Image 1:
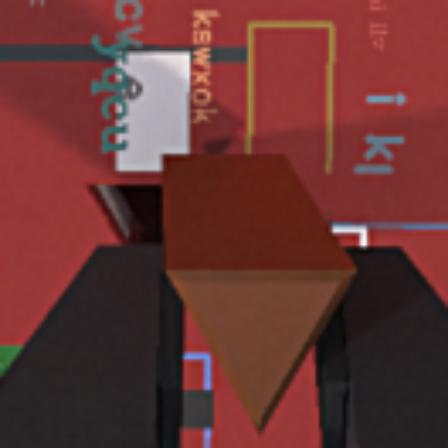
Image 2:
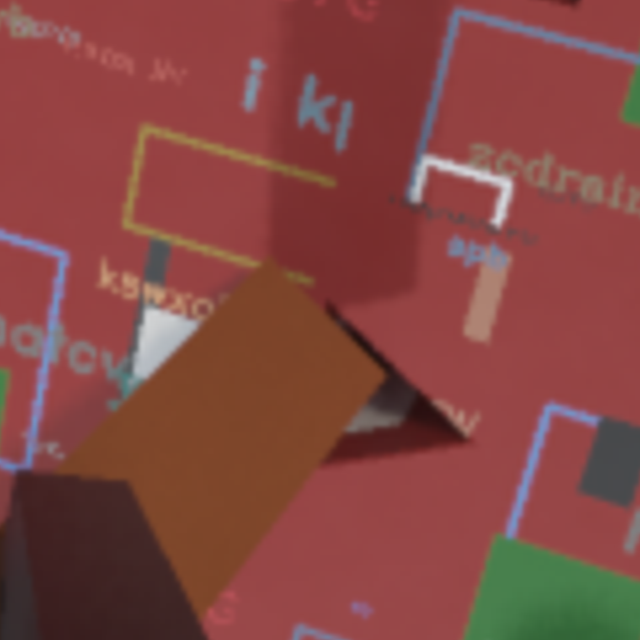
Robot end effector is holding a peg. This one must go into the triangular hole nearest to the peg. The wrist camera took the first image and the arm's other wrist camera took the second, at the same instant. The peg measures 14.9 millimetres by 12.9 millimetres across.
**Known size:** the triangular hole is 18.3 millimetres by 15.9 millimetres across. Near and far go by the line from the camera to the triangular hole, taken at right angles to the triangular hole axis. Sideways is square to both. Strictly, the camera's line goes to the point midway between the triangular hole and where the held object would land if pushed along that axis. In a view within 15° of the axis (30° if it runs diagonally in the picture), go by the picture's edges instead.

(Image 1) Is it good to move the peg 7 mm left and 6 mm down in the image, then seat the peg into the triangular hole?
Not yet. Swing the peg's back end 3.6 deg down in the image, pivoting on its leading end. Then make that move, and guide it straight in.
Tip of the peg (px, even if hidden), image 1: (221, 188)
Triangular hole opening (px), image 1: (161, 227)
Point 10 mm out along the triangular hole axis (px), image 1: (161, 247)
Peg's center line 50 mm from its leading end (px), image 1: (244, 268)
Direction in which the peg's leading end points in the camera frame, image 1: [-0.04, -0.05, 1.00]
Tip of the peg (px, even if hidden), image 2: (298, 340)
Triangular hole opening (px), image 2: (359, 406)
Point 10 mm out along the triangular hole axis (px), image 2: (332, 453)
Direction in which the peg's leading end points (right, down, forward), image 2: [0.44, -0.36, 0.82]
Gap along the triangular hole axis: 5 mm
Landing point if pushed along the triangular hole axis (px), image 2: (313, 318)
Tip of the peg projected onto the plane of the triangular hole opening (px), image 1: (220, 179)
